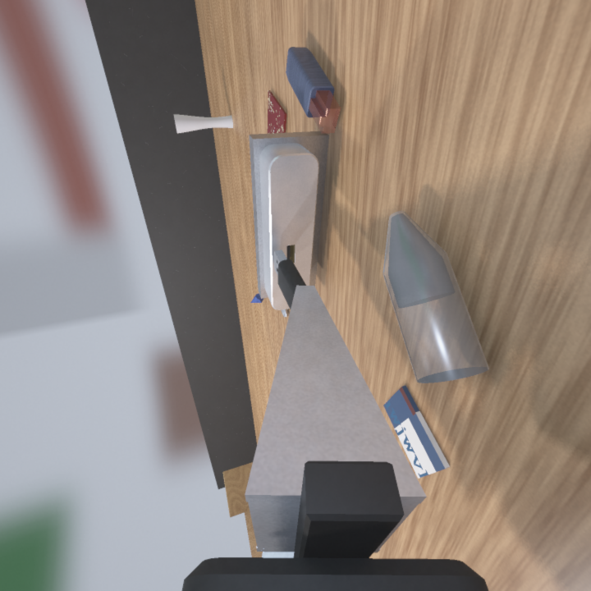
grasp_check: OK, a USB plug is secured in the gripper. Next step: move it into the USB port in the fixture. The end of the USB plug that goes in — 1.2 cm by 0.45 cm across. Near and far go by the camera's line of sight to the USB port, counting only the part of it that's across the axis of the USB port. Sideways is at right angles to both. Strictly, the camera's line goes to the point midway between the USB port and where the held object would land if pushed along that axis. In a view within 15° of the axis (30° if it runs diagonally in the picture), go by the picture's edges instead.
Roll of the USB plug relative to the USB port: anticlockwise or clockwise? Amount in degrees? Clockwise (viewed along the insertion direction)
0°
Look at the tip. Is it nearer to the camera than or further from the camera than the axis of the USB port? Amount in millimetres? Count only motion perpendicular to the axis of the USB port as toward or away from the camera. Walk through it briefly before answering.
Tip at [278, 259], USB port at [290, 254]
Gap along the axis ≈ 2.9 mm
Pushed straight in, it lands at [276, 256]
Its miss has a component of 5.3 px nearer to the camera
Scale that way ≈ 1.45 px/mm
Offset = 5.3 / 1.45 = 3.7 mm
=> 3.7 mm nearer
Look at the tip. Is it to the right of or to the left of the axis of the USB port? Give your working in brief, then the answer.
Tip at [278, 259], USB port at [290, 254]
Gap along the axis ≈ 2.9 mm
Pushed straight in, it lands at [276, 256]
Its miss has a component of 13.4 px to the left
Scale that way ≈ 1.78 px/mm
Offset = 13.4 / 1.78 = 7.5 mm
=> left
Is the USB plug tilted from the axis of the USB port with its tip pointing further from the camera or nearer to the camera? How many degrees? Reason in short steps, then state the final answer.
If it were straight, the USB plug would be seen about 36° from end-on
It's seen about 40° from end-on
Its rear end leans 40 - 36 = 4° further from the camera, so its tip points nearer to the camera
=> 4° nearer
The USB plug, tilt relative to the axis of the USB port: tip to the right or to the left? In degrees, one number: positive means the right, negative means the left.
0
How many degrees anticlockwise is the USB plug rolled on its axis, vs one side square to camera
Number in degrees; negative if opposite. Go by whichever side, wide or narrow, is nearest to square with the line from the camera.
-22
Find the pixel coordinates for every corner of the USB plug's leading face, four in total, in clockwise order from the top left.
[274, 250], [282, 249], [281, 267], [274, 268]
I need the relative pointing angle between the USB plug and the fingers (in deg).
20
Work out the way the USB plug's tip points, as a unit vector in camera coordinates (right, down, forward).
[-0.33, -0.65, 0.68]
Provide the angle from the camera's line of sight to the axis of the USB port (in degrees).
37
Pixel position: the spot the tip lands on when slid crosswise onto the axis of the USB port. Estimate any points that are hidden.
[292, 257]
